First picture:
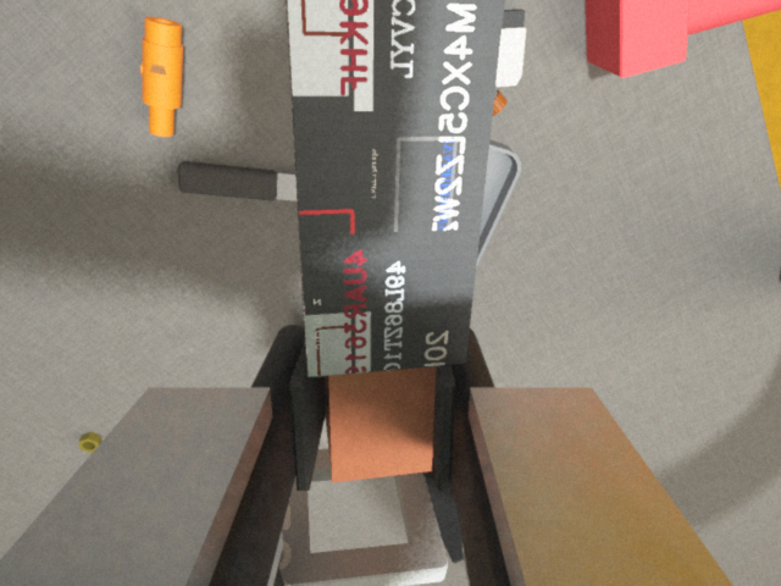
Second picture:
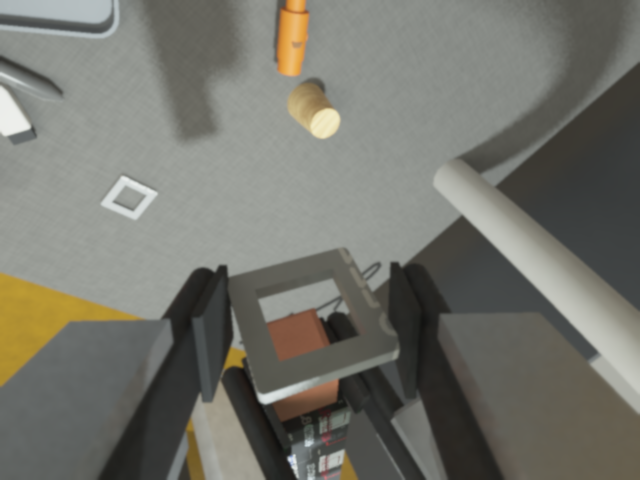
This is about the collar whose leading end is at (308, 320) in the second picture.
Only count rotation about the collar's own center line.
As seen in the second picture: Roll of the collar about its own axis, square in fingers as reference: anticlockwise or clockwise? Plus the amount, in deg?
Anticlockwise, 19.9 degrees

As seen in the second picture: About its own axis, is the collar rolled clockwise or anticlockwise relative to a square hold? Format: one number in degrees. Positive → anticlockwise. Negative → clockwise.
19.9

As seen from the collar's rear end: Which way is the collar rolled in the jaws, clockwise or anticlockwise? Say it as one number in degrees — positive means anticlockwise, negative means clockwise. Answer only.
19.9

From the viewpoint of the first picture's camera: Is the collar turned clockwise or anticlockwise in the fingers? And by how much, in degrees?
Clockwise, 19.9 degrees
